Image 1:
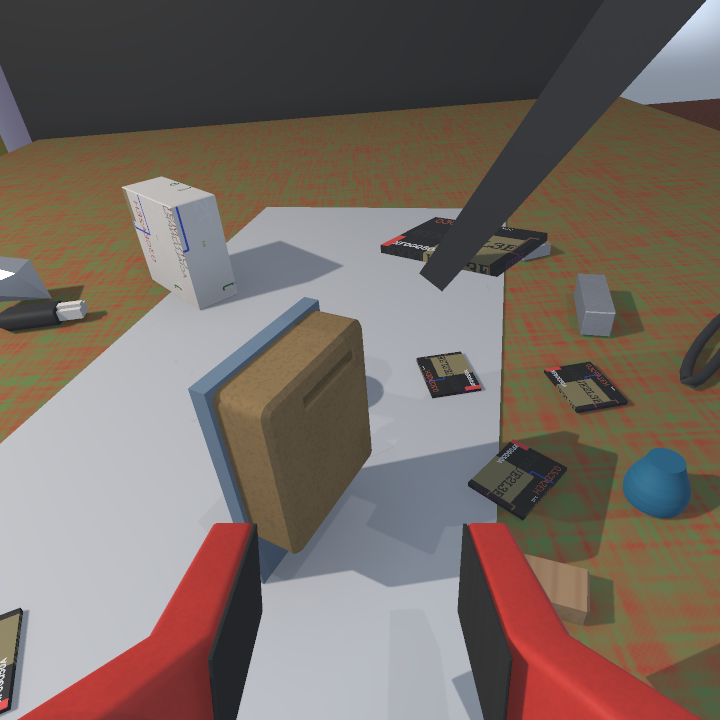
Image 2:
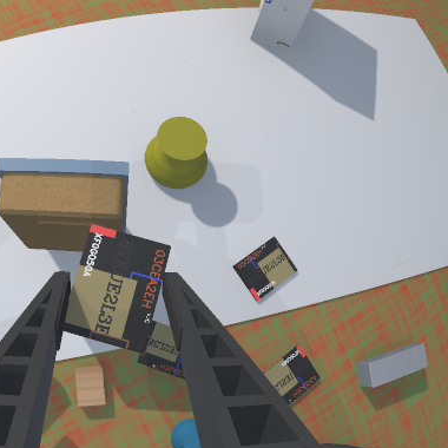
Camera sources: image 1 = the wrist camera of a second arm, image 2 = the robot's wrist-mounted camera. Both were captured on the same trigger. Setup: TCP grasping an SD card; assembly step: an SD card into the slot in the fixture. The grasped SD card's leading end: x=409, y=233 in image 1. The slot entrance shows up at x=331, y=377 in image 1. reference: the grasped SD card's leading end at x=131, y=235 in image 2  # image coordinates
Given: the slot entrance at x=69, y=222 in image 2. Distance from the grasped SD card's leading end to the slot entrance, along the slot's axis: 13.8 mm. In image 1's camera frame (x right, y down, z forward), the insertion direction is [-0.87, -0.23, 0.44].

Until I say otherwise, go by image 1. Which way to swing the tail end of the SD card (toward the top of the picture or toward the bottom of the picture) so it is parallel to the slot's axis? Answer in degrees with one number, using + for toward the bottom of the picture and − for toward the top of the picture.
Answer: -4
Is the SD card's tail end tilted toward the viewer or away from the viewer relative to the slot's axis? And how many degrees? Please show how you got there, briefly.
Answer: If it were straight, the SD card would be seen about 67° from end-on
It's seen about 55° from end-on
Its tail end leans 67 - 55 = 12° toward the viewer, so its leading end points away from the viewer
Answer: Toward, 12 deg
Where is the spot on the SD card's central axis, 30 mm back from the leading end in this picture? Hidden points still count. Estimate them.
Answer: x=516, y=252
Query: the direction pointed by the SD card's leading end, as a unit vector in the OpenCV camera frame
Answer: [-0.75, -0.29, 0.60]
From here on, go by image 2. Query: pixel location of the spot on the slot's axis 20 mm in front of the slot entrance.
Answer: x=64, y=273
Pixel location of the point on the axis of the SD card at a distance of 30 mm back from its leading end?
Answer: x=103, y=334
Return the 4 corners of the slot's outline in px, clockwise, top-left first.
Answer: x=36, y=219, x=102, y=223, x=102, y=226, x=38, y=222
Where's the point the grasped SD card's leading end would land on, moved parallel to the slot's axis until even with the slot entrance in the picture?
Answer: x=133, y=192
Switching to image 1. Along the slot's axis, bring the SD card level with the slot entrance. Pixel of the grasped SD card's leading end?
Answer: x=363, y=227
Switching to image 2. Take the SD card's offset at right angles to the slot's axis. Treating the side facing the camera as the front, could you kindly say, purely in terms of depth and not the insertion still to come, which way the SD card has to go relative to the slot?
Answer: Toward the back
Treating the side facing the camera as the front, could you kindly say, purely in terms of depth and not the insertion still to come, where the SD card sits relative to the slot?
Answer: In front of it
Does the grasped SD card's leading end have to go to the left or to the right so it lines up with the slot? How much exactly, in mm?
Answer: Left, 20.8 mm
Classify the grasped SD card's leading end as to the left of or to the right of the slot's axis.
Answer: Right
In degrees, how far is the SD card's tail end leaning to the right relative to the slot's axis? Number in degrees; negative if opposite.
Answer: -12
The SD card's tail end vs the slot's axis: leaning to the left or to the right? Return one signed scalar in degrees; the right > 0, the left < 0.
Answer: -12
